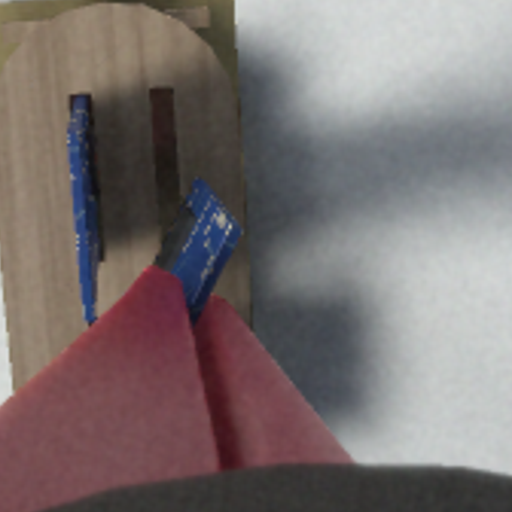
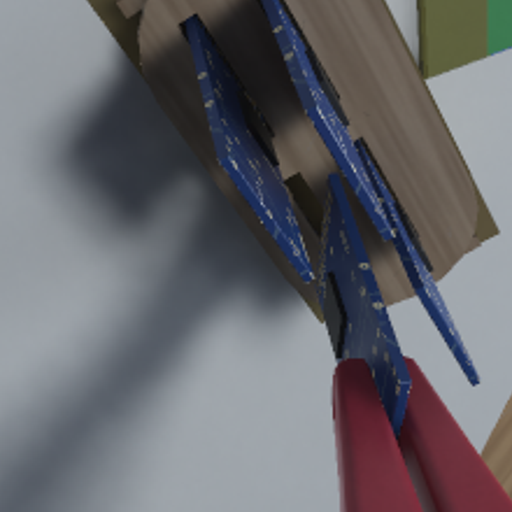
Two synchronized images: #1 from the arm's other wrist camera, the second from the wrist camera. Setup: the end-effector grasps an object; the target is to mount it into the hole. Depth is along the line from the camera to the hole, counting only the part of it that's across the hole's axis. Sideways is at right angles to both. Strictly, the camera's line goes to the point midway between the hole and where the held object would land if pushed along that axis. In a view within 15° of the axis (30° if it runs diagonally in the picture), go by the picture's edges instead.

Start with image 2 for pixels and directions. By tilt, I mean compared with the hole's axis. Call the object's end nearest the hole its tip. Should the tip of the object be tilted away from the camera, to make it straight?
Yes
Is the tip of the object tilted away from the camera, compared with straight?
No
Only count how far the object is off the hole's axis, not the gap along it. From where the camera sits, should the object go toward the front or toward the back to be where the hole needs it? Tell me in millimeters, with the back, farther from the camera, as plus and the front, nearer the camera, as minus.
+10 mm
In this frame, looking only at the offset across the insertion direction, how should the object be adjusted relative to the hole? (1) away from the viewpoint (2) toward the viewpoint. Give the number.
1
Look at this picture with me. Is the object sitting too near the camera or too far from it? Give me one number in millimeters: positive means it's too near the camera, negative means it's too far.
+10 mm
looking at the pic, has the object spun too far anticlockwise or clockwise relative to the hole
clockwise
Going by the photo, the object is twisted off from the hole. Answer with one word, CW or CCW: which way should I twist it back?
CCW
